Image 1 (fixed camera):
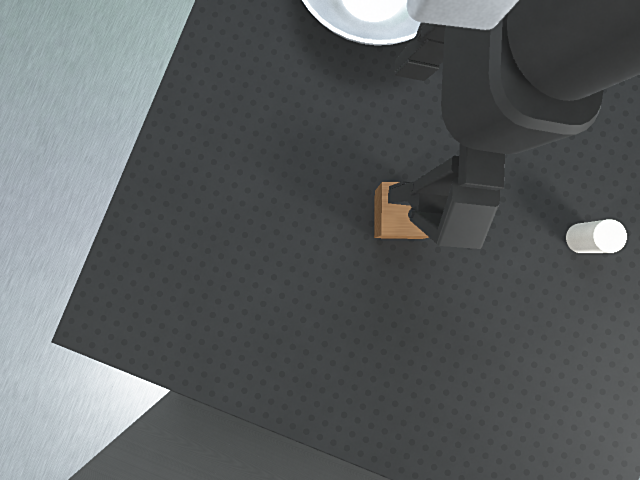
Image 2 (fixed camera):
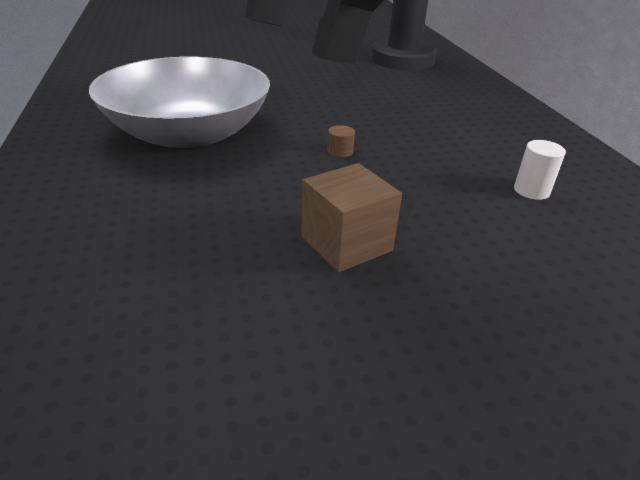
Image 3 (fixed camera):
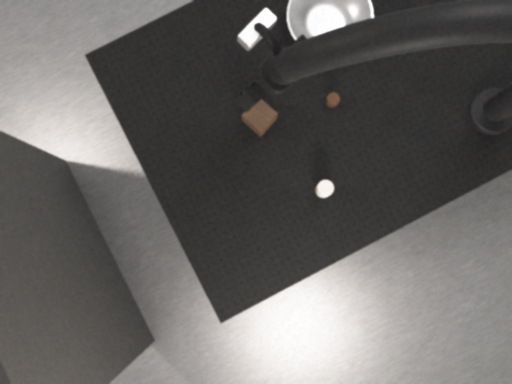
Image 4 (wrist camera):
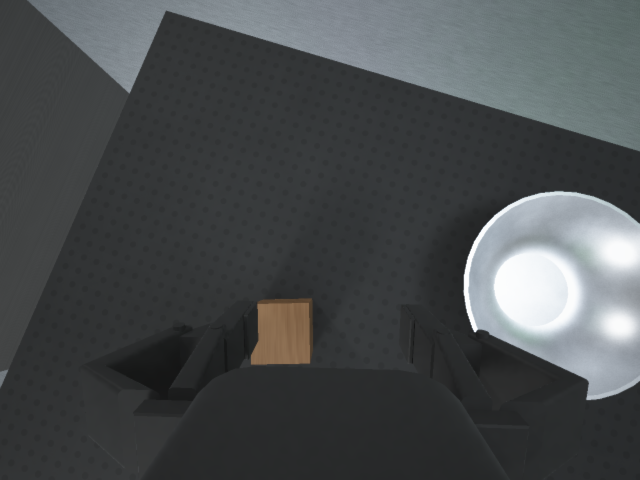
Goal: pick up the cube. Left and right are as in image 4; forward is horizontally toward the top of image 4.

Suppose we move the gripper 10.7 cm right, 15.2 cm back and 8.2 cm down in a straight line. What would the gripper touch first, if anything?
Nothing
